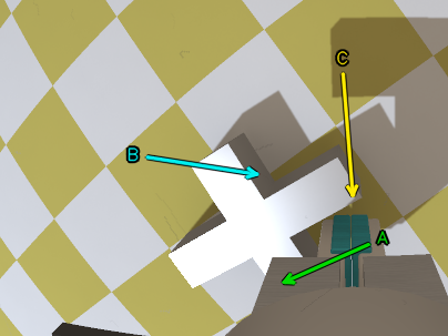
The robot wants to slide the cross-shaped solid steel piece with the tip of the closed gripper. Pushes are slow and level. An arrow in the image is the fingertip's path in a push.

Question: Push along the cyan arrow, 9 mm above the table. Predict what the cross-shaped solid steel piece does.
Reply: It slides, and turns clockwise by about 35° (seen from above).
